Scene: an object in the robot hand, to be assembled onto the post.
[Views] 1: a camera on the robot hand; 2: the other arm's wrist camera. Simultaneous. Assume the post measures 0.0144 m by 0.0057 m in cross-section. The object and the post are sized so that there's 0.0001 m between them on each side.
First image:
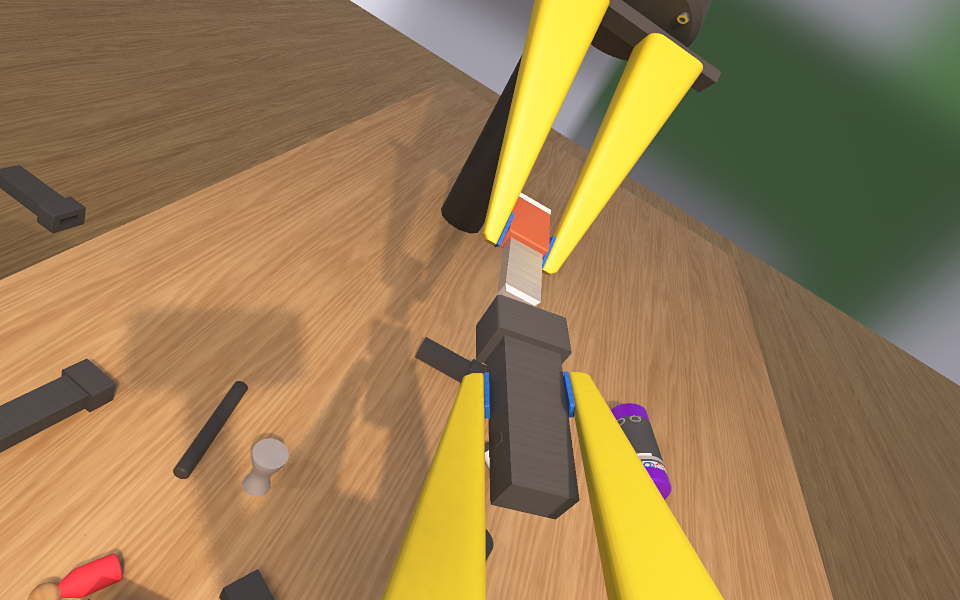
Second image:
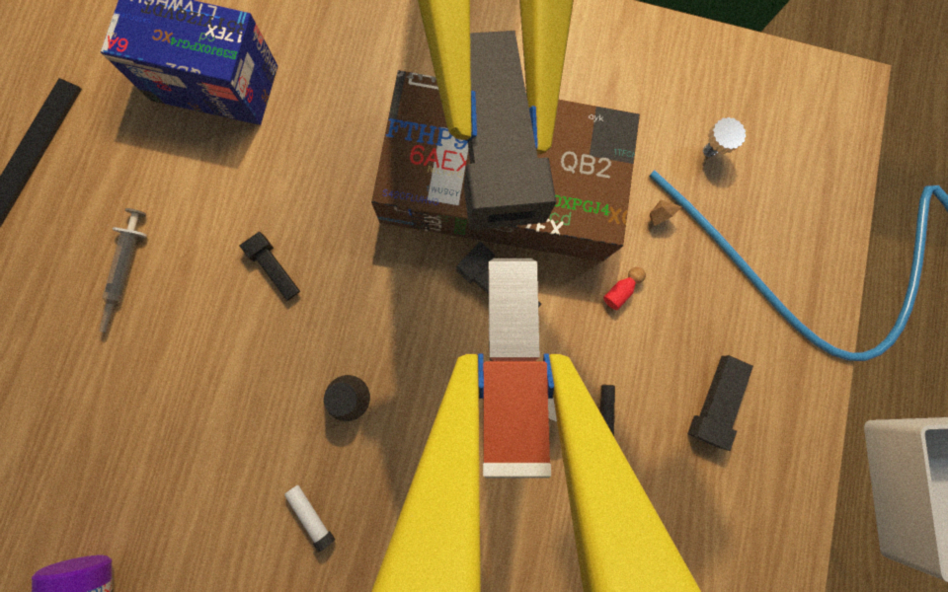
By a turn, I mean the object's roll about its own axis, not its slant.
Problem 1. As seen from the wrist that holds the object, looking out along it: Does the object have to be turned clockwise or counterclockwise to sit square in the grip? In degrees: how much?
counterclockwise, 27 deg
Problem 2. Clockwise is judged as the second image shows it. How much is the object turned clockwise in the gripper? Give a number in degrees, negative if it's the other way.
-27
